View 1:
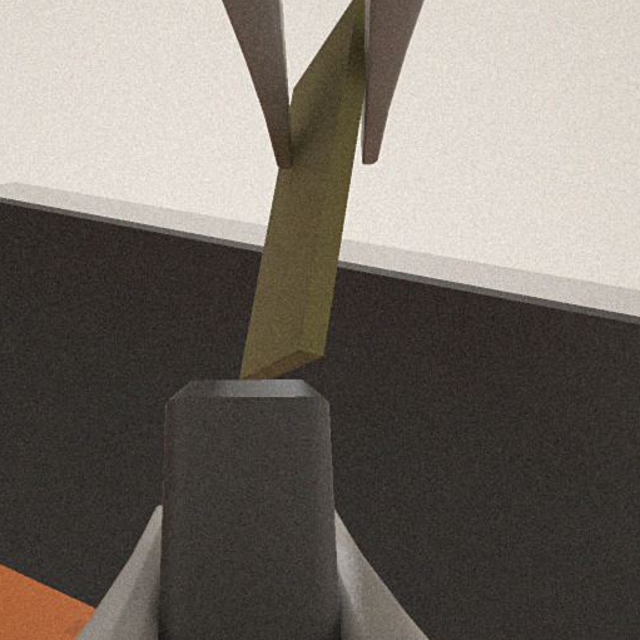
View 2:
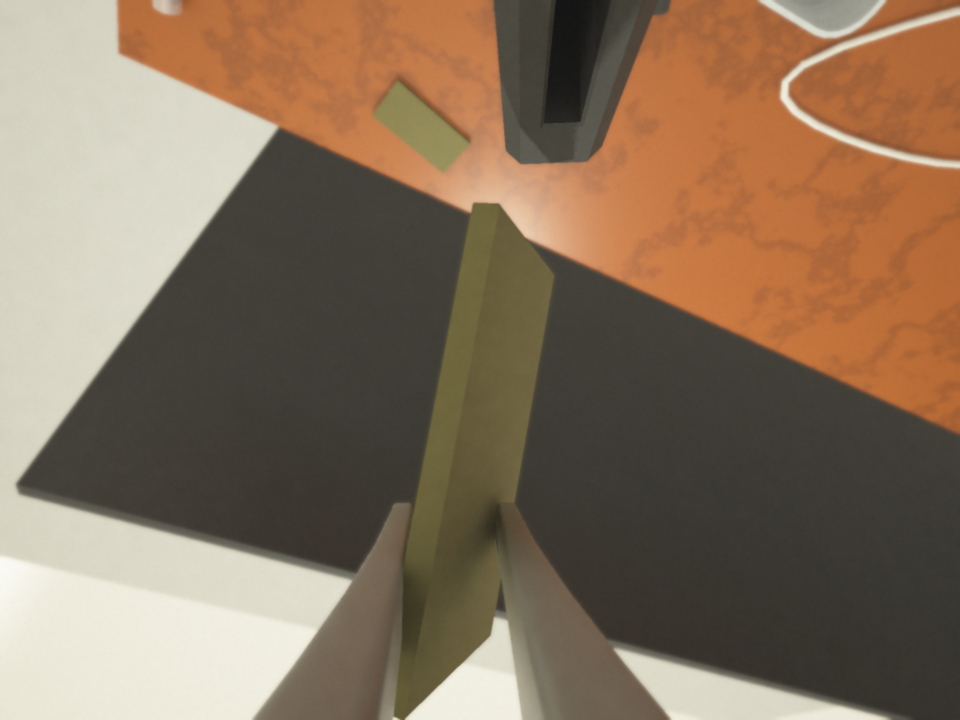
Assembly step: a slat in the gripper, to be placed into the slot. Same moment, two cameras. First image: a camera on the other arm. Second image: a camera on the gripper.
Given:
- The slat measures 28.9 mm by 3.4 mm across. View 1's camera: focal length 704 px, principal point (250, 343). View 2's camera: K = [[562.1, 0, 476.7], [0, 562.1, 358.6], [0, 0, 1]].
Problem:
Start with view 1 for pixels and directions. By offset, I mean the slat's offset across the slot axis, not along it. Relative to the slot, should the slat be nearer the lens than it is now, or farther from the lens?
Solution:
Nearer
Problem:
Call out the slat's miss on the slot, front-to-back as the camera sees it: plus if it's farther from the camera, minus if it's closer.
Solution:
+20.6 mm
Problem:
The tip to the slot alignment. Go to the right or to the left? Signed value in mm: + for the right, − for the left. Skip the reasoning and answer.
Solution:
-4.7
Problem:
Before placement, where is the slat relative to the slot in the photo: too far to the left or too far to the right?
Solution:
It's too far to the right.
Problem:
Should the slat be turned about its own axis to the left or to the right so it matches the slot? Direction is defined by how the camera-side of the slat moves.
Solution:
left
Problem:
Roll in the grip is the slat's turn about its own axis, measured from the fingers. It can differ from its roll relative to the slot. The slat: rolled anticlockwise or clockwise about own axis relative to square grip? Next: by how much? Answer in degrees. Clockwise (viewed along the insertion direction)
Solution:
anticlockwise, 24°
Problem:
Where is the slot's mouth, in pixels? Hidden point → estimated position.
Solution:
(241, 429)
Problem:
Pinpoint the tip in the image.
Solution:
(275, 370)
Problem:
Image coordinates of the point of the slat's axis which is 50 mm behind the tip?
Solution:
(325, 86)
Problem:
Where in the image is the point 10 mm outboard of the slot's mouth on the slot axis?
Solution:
(241, 349)
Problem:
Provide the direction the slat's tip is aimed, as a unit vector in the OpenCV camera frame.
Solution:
[-0.18, 0.95, -0.24]
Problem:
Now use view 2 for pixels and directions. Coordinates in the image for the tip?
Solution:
(520, 243)
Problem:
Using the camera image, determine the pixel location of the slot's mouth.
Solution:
(572, 67)
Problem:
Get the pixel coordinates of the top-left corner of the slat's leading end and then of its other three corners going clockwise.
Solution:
(472, 201), (500, 202), (554, 273), (534, 272)
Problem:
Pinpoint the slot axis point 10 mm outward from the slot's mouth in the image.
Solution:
(573, 164)
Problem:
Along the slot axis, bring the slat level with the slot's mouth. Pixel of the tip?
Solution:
(519, 143)
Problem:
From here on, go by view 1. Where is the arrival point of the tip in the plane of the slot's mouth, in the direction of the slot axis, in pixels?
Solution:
(278, 462)
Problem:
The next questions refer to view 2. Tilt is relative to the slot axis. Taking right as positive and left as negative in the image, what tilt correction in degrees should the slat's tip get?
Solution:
-10°
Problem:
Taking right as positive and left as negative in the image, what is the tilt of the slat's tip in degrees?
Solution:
10°
